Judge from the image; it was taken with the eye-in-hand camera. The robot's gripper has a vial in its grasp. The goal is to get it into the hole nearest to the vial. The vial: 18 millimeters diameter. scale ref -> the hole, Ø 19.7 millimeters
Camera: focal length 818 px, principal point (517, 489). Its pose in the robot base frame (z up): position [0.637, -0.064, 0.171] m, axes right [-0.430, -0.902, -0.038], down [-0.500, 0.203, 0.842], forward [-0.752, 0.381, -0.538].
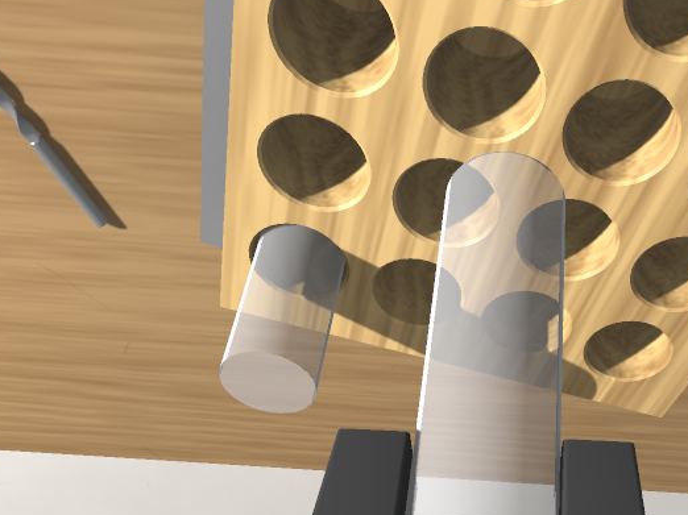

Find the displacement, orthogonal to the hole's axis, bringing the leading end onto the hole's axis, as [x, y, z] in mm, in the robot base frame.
[2.3, 4.4, 0.0]
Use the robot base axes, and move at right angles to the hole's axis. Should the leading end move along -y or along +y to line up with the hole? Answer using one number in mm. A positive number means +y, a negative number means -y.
4.4
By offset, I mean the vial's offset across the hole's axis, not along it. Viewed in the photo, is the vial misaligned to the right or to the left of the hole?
Right
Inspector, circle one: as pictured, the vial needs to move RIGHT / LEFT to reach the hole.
Left
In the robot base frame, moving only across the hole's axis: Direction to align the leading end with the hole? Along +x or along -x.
+x
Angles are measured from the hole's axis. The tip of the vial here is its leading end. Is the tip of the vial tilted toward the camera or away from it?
toward
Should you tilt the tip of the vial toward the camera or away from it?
away
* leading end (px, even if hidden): (505, 198)
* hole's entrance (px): (484, 88)
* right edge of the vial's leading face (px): (558, 204)
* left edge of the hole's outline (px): (426, 81)
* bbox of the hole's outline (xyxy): [426, 30, 542, 140]
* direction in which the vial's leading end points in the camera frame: [0.04, -0.87, 0.50]
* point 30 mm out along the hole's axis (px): (472, 204)
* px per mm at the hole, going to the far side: 5.6
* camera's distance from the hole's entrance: 15.4 cm
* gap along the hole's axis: 27.9 mm
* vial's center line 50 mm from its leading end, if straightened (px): (486, 473)
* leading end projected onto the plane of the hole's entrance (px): (513, 90)
